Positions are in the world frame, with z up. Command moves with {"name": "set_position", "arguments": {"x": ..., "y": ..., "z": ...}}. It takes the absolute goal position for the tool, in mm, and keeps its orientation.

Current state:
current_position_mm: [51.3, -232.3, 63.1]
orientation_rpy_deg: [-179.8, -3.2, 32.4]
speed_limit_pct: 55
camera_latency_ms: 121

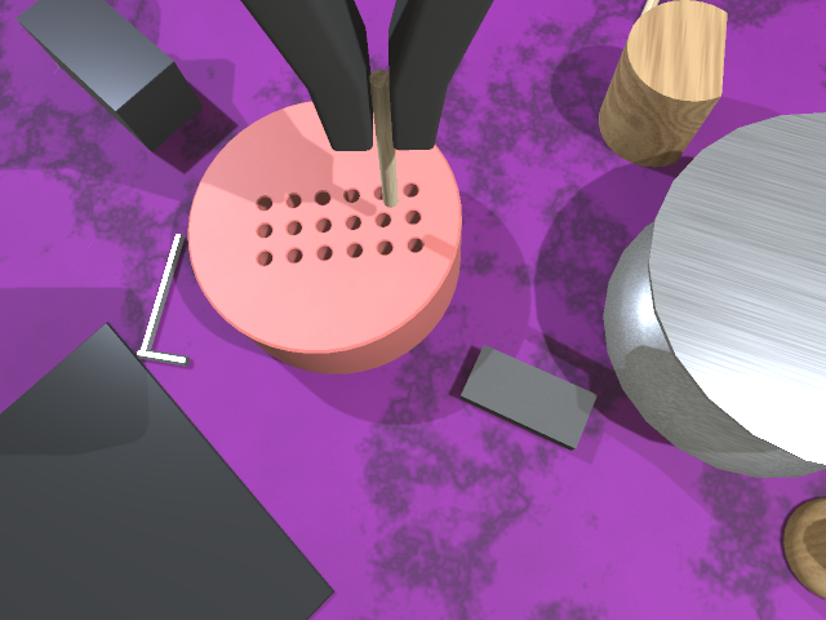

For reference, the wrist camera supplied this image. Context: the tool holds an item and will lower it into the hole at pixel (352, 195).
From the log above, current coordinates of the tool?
[51.3, -232.3, 63.1]

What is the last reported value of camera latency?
121 ms

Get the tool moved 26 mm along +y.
{"name": "set_position", "arguments": {"x": 51.3, "y": -206.3, "z": 63.1}}
